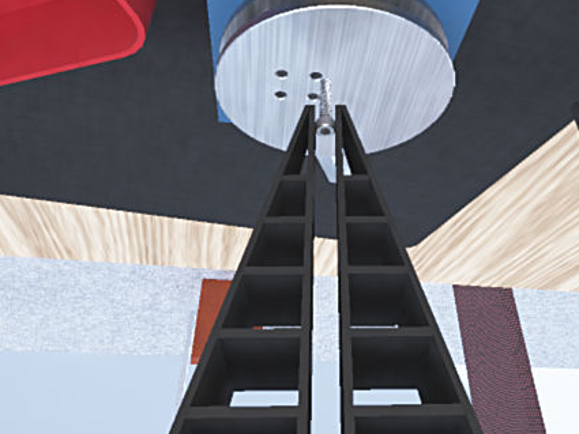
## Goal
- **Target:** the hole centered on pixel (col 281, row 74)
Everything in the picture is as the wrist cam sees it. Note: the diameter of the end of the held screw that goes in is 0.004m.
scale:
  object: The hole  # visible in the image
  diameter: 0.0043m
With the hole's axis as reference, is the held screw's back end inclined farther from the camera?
no
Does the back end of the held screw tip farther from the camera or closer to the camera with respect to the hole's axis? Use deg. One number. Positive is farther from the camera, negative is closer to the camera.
-10
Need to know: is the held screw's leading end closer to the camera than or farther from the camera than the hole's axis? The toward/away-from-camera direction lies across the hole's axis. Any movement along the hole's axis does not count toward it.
closer
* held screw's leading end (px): (325, 82)
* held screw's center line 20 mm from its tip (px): (325, 123)
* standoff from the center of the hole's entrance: 7.6 mm
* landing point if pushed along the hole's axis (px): (325, 66)
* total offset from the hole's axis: 16.5 mm
